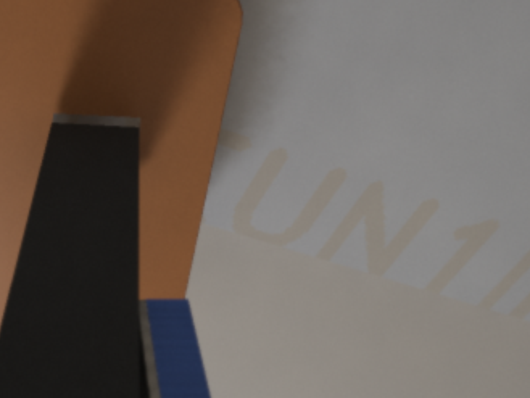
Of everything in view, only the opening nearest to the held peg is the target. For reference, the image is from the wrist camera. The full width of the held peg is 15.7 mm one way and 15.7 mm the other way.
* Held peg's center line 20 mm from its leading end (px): (86, 232)
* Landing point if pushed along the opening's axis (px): (93, 153)
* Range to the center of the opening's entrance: 11.7 cm
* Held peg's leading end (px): (94, 161)
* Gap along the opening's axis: 3 mm

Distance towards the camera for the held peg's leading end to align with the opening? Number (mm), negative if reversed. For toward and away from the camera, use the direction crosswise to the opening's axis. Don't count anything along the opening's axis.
0
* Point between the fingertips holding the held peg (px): (65, 340)

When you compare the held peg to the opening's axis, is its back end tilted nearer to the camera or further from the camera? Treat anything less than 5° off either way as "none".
none
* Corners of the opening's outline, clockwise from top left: (53, 113), (142, 117), (132, 190), (49, 186)

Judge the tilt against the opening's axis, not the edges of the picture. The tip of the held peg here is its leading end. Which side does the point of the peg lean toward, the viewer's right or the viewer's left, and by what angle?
The viewer's right, 6°
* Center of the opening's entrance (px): (94, 153)

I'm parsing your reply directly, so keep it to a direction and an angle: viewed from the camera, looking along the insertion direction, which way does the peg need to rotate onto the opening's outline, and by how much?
clockwise 3°
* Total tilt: 6°
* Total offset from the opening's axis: 0 mm
